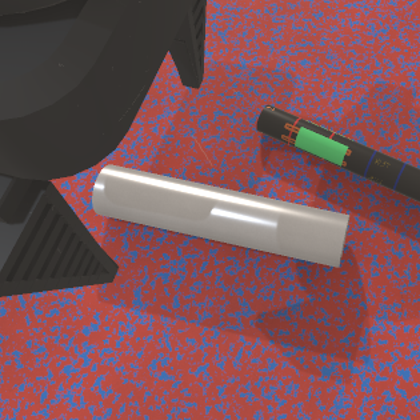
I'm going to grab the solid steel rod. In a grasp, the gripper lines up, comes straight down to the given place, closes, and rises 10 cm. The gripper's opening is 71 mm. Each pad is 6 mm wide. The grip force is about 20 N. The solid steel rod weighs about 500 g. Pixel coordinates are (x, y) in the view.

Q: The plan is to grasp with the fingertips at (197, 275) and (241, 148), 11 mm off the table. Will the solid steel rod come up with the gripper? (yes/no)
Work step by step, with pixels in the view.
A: Way in: clear.
The fingers overlap it by 15 mm from their tips.
Width at the pads: 25 mm
Once gripped, the pads press on it head-on.
Weight: about 500 g
Center of mass: (222, 214), 3 mm horizontally from the middle of where it's gripped
The pads can hold that.
Answer: yes
